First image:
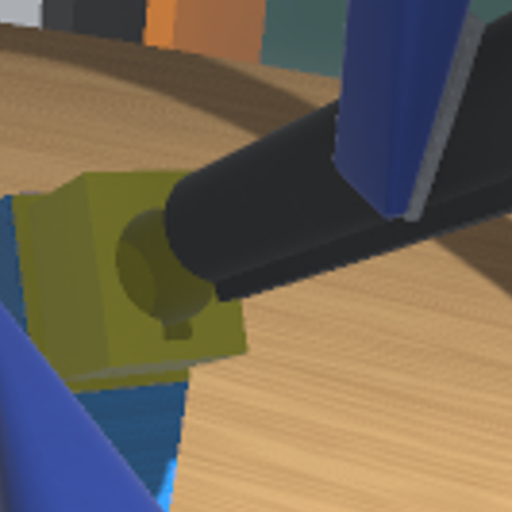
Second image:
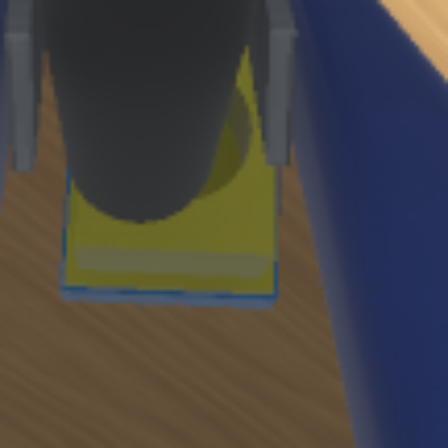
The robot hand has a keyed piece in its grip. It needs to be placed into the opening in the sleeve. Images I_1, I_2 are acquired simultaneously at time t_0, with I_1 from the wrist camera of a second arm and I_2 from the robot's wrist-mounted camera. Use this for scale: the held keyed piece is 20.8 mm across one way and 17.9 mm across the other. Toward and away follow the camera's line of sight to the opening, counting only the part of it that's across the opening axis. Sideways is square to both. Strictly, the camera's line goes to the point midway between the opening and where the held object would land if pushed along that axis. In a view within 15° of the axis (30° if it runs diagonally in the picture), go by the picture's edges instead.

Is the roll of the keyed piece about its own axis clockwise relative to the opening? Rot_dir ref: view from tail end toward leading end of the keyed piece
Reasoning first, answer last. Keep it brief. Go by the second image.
Across its leading end, its midline runs from (70, 150) to (209, 147)
Matched to the opening, that would run from (70, 146) to (209, 152)
So it's rolled about 4° counterclockwise
=> No

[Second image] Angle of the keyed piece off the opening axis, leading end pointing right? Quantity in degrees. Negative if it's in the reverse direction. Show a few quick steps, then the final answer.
Leading end at (140, 149)
50 mm back along its center line: (145, 40)
If it were straight, that would be at (145, 40)
The difference has a component of 0.0 px right
At about 10.99 px/mm, that's 0.0 / 10.99 = 0.0 mm
Its tail end leans asin(0.0 / 50) = 0° that way
=> 0

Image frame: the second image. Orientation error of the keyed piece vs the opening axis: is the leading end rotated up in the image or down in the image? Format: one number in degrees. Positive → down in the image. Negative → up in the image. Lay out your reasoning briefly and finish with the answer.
Leading end at (140, 149)
50 mm back along its center line: (145, 40)
If it were straight, that would be at (145, 40)
The difference has a component of 0.0 px up in the image
At about 10.64 px/mm, that's 0.0 / 10.64 = 0.0 mm
Its tail end leans asin(0.0 / 50) = 0° that way
=> 0

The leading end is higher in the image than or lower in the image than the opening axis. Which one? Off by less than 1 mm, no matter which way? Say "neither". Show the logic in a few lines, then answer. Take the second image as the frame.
Leading end at (140, 149), opening at (179, 128)
Gap along the axis ≈ 7.2 mm
Pushed straight in, it lands at (139, 160)
Its miss has a component of 32.6 px down in the image
Scale that way ≈ 7.89 px/mm
Offset = 32.6 / 7.89 = 4.1 mm
=> Lower

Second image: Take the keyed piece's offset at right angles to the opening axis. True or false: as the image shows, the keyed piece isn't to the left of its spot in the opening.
False

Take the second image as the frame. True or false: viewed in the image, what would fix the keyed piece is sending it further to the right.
True
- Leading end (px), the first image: (213, 226)
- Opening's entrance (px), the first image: (168, 264)
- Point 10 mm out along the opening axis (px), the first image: (199, 251)
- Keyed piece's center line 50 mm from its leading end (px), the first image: (413, 142)
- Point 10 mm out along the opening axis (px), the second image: (182, 110)
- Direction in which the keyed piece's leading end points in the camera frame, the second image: [-0.04, 0.34, 0.94]
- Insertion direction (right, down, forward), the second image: [-0.04, 0.34, 0.94]
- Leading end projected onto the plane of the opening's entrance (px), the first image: (191, 235)

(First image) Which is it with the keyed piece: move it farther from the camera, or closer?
Move it closer to the camera, 5.9 mm.

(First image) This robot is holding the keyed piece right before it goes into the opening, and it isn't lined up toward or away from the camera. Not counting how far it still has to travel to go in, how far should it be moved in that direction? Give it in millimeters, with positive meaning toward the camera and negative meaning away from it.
+5.9 mm
